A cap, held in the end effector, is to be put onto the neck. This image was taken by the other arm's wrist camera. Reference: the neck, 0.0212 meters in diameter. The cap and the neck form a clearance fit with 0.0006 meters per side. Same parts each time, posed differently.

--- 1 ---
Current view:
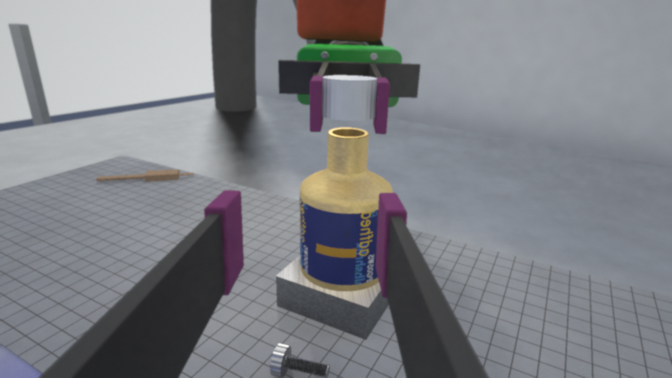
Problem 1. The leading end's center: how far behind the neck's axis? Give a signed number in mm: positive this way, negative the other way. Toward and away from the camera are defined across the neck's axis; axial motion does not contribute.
-6
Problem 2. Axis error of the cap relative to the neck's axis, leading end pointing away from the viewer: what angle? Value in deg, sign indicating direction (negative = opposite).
-3
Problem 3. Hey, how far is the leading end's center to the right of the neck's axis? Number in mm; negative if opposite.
0
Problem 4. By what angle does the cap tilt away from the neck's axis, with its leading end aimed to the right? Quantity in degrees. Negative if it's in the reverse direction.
0
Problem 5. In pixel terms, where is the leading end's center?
(348, 116)

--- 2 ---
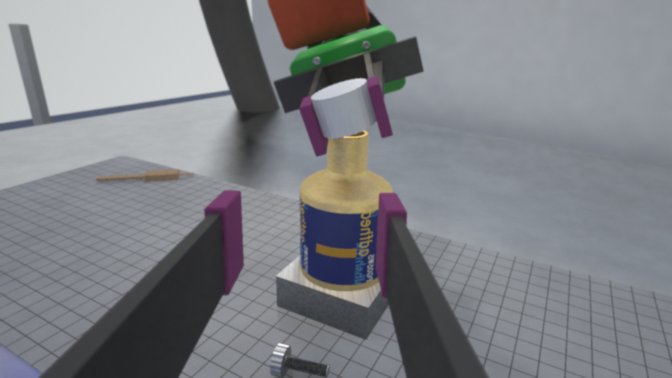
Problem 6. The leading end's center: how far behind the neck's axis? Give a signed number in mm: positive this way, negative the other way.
-18
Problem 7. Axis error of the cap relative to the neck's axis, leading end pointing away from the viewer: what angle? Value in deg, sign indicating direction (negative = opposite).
4
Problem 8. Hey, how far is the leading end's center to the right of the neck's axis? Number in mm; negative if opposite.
1
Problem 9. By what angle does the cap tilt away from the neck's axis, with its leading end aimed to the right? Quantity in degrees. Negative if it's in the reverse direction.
19
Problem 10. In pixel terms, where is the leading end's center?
(350, 126)

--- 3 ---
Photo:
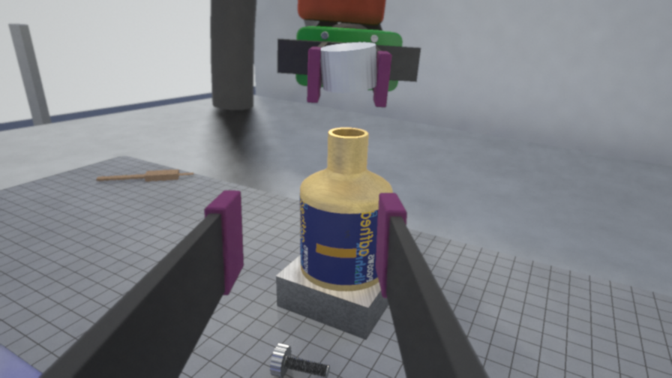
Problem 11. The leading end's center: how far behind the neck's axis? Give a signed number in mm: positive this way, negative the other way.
-4
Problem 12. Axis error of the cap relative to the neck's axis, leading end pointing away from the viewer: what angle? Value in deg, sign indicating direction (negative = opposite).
4
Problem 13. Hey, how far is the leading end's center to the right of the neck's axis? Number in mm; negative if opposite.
0
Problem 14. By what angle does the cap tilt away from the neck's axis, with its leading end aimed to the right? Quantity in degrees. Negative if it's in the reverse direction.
6
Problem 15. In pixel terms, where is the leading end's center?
(350, 86)

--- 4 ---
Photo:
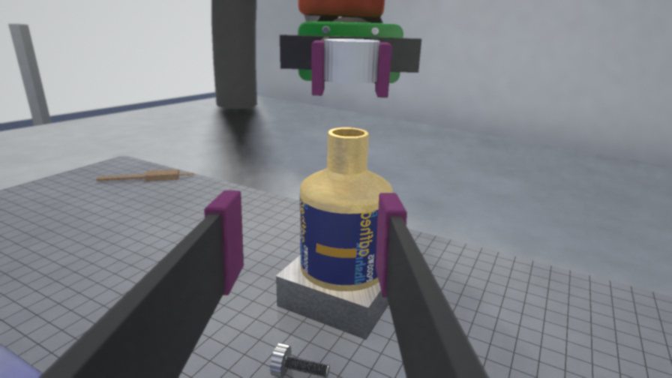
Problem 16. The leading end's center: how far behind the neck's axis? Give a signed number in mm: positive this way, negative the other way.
0
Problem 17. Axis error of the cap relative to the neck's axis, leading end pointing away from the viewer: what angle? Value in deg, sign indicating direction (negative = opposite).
0
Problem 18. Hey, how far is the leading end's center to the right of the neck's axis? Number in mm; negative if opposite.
0
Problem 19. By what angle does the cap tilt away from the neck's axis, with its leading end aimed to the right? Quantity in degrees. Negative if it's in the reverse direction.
0
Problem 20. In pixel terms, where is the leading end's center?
(350, 79)

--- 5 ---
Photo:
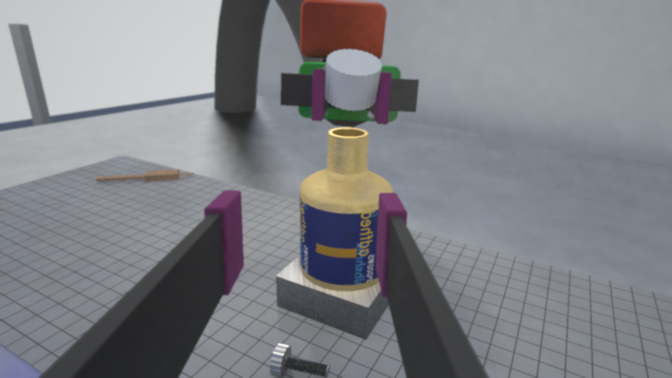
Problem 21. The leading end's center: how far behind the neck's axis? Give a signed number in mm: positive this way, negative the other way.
0
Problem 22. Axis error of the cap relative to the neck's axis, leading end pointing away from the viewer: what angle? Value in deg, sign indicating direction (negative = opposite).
21
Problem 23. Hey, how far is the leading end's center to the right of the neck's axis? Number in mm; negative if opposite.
0
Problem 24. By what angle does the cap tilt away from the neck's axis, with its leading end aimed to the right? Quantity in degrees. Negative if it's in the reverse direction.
-5
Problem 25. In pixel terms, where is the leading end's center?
(349, 96)

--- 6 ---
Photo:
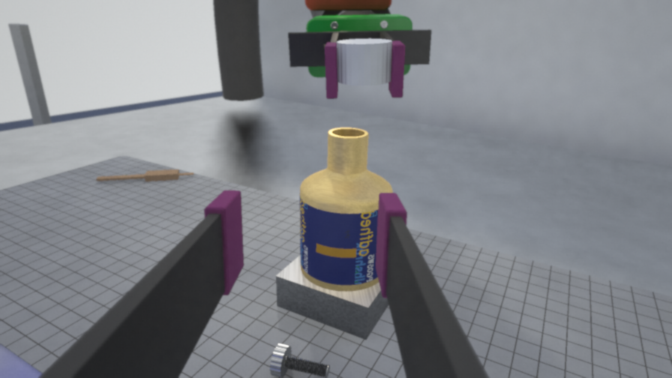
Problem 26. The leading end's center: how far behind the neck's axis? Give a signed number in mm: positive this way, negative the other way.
0
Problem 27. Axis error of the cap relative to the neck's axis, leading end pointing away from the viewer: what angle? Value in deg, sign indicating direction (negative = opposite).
3
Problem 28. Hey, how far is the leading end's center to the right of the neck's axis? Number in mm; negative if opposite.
7
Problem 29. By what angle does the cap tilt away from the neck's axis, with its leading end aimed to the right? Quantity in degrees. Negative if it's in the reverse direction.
3
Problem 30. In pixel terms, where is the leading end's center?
(363, 80)

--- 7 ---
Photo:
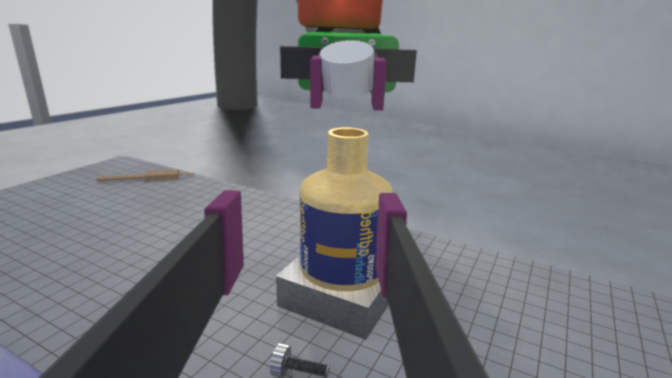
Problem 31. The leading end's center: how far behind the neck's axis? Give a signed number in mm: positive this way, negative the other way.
10
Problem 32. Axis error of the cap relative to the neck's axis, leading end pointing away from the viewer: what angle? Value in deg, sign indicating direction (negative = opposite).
20
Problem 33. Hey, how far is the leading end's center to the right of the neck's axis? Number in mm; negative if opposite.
-1
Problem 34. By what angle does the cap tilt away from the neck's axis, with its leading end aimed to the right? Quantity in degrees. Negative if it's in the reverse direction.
5
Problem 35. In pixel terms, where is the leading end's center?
(348, 85)

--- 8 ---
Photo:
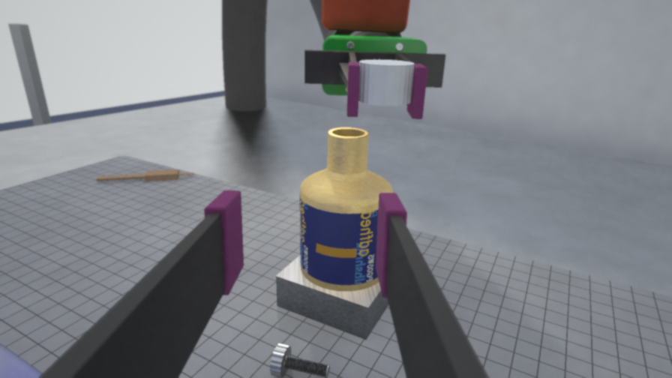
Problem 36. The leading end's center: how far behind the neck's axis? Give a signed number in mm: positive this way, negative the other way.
0
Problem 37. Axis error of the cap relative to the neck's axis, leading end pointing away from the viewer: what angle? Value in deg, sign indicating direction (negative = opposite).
0
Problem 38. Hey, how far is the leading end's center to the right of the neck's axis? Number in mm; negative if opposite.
17
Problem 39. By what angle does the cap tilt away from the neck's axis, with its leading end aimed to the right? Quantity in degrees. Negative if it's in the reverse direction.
0
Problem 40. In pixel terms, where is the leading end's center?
(384, 100)
